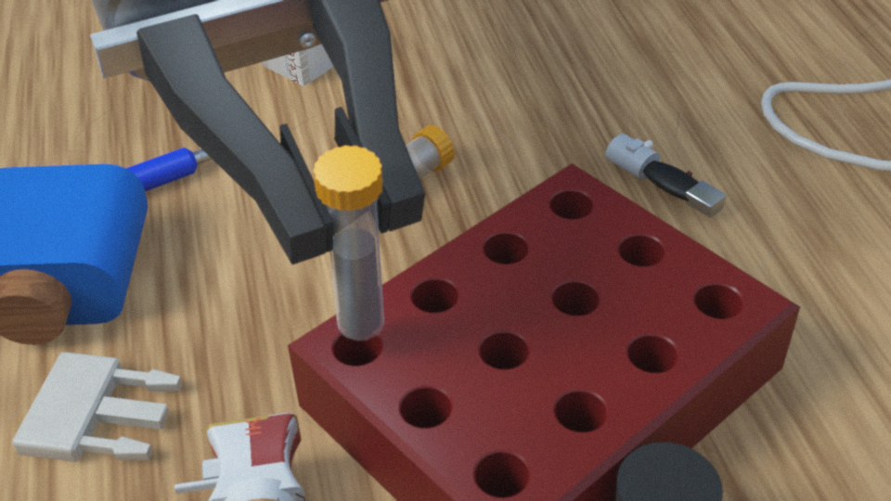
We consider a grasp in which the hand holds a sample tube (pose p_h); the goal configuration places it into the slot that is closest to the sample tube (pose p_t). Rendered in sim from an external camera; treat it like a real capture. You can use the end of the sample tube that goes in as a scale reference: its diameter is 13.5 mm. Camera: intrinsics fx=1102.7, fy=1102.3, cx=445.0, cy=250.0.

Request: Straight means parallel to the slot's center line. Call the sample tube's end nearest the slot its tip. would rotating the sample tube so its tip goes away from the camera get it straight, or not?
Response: no
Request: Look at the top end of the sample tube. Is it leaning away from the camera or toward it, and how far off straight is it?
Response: Toward the camera, 3 degrees
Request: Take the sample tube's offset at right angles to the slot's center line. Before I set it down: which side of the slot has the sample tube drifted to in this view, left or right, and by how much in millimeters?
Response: Right, 1.8 millimeters
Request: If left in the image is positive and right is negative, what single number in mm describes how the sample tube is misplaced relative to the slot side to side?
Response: -1.8 mm
